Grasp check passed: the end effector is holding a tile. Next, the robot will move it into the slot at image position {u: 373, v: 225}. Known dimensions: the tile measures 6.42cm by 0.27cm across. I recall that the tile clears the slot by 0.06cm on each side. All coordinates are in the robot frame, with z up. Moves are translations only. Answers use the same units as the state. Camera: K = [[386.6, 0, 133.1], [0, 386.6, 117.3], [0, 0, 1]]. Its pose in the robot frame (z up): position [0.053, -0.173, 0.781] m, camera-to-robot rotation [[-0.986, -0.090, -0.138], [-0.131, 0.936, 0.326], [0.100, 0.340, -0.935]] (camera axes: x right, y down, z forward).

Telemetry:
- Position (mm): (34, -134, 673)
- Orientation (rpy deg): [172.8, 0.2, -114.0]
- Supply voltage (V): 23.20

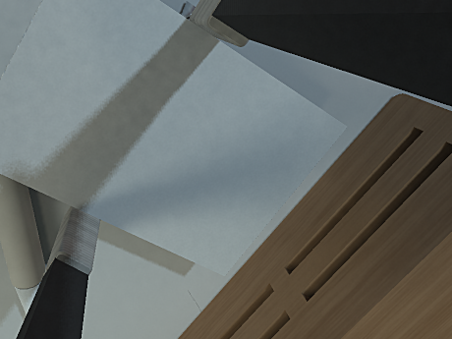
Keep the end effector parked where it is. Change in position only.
(0, 0, 0)
